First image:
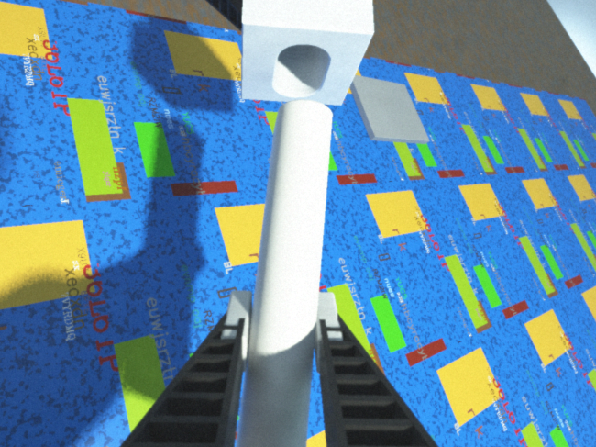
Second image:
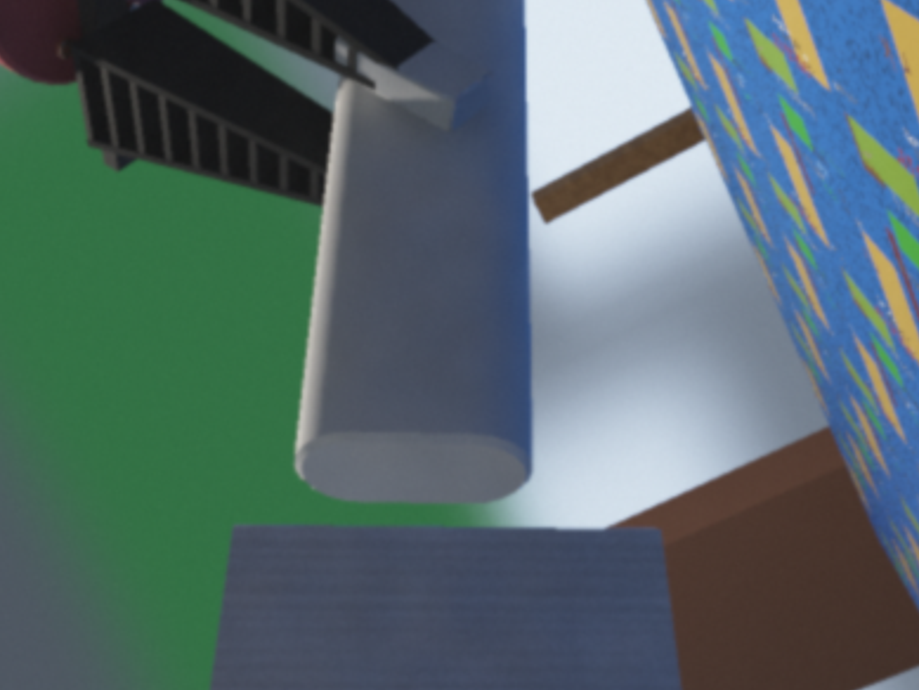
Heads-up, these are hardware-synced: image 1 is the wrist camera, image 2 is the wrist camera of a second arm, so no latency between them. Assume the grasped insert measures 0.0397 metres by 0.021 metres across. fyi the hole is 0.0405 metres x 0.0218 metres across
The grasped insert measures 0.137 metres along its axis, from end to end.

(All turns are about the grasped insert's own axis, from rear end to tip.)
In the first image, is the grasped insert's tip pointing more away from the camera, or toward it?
Away
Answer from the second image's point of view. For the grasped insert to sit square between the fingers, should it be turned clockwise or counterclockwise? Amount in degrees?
5.8 deg clockwise
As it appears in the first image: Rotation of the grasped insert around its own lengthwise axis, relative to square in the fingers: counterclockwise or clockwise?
Clockwise
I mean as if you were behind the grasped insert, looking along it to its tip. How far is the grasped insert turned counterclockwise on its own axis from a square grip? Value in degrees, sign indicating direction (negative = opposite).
-5.8
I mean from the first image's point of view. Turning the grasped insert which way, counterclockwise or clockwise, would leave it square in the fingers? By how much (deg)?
5.8 deg counterclockwise
